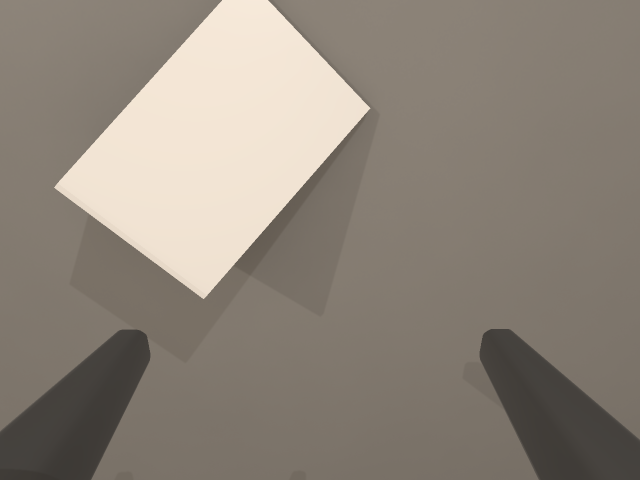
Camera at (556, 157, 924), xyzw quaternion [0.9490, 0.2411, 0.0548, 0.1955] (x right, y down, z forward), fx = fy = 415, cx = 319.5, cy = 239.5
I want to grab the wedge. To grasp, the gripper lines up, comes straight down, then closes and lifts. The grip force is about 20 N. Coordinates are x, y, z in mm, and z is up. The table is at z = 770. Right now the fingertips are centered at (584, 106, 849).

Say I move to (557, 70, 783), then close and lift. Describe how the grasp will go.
A finger catches its edge, and pushes it aside.

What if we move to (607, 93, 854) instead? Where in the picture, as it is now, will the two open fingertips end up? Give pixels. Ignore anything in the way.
(220, 437) and (535, 435)

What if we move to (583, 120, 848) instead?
(172, 295) and (518, 294)

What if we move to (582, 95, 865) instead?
(93, 435) and (470, 433)

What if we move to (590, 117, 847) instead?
(195, 314) and (530, 313)

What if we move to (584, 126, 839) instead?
(195, 254) and (518, 253)

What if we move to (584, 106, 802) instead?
(201, 256) and (427, 256)
